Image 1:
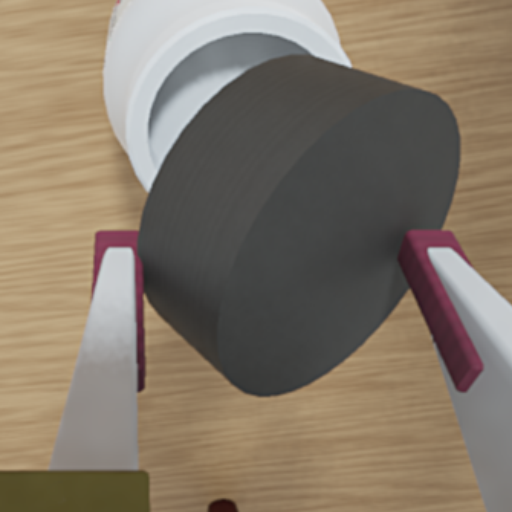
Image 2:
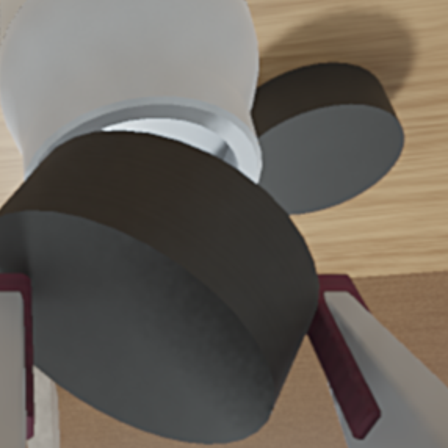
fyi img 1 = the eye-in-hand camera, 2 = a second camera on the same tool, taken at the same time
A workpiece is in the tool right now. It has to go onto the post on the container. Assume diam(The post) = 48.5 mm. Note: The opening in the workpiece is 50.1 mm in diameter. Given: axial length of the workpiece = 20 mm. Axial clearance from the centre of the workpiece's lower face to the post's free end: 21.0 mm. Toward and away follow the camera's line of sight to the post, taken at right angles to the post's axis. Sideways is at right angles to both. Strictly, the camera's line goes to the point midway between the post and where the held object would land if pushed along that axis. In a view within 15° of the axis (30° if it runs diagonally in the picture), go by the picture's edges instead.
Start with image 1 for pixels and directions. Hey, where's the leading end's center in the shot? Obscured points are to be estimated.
(259, 205)
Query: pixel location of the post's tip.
(242, 131)
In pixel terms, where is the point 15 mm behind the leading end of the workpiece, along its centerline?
(323, 243)
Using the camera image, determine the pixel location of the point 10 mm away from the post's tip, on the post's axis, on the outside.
(251, 149)
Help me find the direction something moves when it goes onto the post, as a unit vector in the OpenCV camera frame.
[0.00, -0.51, 0.86]
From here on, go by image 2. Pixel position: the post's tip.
(139, 191)
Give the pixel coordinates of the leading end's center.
(157, 257)
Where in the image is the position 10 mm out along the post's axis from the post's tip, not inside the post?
(144, 229)
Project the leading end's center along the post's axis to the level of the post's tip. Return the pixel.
(144, 170)
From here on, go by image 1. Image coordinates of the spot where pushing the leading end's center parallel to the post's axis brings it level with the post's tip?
(239, 159)
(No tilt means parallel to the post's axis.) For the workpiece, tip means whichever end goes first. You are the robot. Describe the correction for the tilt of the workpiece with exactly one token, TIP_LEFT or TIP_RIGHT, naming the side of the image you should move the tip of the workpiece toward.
TIP_RIGHT
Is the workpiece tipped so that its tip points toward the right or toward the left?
Its tip points toward the left.
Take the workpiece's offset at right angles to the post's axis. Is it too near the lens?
No
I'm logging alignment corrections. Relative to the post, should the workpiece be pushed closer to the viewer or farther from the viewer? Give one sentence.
It should be pushed closer to the viewer.
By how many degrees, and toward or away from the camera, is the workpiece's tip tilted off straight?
19 degrees, toward the camera.
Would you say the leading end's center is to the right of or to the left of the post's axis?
Left
